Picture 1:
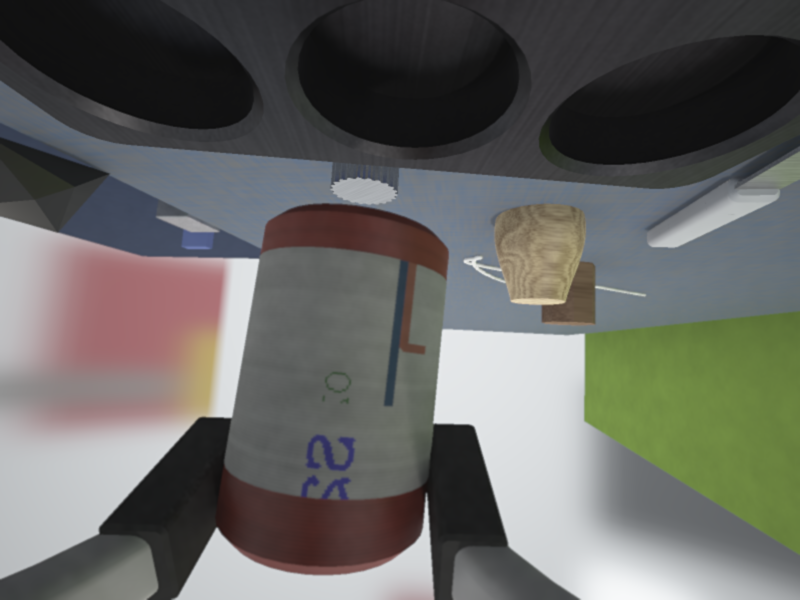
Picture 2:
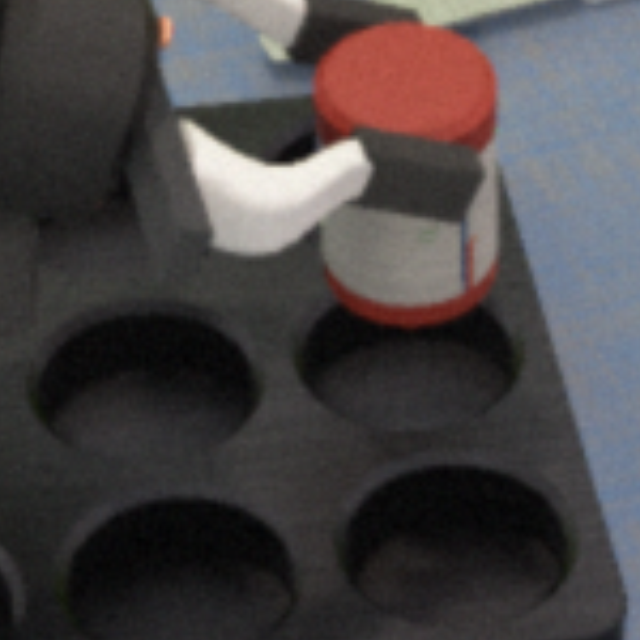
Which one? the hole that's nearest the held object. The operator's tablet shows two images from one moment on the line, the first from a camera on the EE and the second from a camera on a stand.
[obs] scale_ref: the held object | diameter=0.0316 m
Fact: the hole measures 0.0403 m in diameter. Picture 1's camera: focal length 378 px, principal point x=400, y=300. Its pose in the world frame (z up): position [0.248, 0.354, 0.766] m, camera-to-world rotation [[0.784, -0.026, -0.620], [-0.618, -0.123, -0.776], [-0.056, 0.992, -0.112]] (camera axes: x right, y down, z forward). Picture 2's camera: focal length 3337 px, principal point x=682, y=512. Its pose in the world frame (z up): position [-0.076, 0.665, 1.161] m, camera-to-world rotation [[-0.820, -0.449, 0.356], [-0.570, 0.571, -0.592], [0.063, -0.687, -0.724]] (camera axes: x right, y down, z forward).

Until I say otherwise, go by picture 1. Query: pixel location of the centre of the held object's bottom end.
x=360, y=235
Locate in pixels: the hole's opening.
x=407, y=102
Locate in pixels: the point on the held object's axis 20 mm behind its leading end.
x=345, y=349
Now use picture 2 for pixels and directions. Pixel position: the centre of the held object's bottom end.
x=410, y=270
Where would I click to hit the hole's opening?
x=408, y=348
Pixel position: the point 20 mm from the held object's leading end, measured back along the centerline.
x=408, y=191
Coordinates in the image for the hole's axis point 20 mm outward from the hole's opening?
x=409, y=270
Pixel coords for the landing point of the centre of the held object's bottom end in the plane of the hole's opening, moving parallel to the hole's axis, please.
x=410, y=373
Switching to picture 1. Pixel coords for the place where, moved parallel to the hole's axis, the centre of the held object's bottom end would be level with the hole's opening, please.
x=370, y=96
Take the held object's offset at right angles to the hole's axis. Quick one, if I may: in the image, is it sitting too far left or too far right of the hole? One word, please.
left
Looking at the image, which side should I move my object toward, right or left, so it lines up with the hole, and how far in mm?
Right, 6.9 mm
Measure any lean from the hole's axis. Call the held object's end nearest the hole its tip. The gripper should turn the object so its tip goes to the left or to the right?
So the tip goes to the left.
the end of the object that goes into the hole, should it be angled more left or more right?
left
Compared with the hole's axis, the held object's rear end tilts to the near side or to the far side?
Near side
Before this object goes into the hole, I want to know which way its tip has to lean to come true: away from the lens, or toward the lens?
Toward the lens
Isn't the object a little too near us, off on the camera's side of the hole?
Yes
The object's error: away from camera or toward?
Toward the camera.
